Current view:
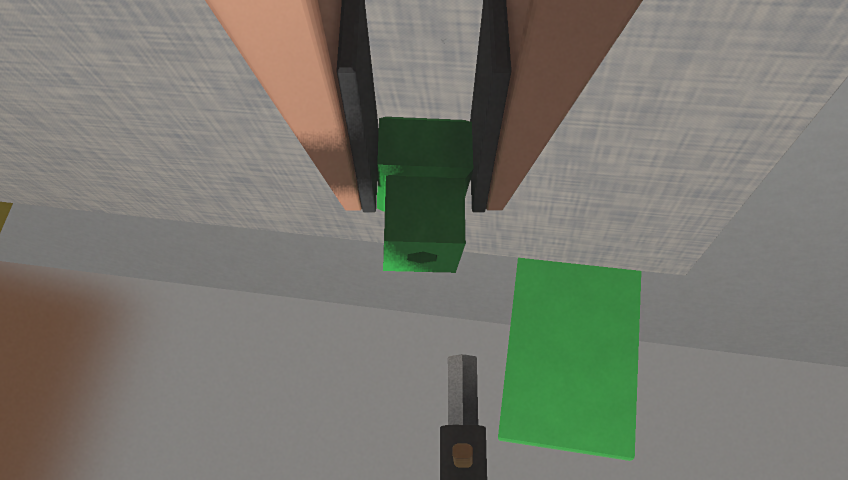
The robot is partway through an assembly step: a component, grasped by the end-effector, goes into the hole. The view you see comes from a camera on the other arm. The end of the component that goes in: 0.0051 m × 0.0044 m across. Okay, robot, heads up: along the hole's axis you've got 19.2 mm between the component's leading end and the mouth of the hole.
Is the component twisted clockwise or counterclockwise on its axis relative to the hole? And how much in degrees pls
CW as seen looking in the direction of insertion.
counterclockwise, 8°

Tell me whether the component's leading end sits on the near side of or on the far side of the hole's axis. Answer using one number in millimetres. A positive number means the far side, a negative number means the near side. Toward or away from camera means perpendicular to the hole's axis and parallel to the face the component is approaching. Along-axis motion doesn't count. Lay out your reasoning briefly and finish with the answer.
Tip at [462, 358], hole at [422, 258]
Gap along the axis ≈ 19.2 mm
Pushed straight in, it lands at [460, 243]
Its miss has a component of 14.0 px to the near side
Scale that way ≈ 2.16 px/mm
Offset = 14.0 / 2.16 = 6.5 mm
Answer: -6.5

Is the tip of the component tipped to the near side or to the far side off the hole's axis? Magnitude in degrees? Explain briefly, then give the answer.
If it were straight, the component would be seen about 78° from end-on
It's seen about 74° from end-on
Its tail end leans 78 - 74 = 4° to the near side, so its tip points to the far side
Answer: far side, 4°

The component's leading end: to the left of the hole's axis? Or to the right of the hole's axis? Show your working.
Tip at [462, 358], hole at [422, 258]
Gap along the axis ≈ 19.2 mm
Pushed straight in, it lands at [460, 243]
Its miss has a component of 38.0 px right
Scale that way ≈ 5.86 px/mm
Offset = 38.0 / 5.86 = 6.5 mm
Answer: right

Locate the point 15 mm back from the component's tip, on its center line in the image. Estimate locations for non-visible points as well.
[463, 460]

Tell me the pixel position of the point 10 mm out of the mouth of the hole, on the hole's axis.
[421, 313]

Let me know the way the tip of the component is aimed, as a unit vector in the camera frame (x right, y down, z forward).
[0.02, -0.89, 0.45]

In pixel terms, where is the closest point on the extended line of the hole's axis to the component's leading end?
[421, 367]

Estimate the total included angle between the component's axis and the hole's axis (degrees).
4°
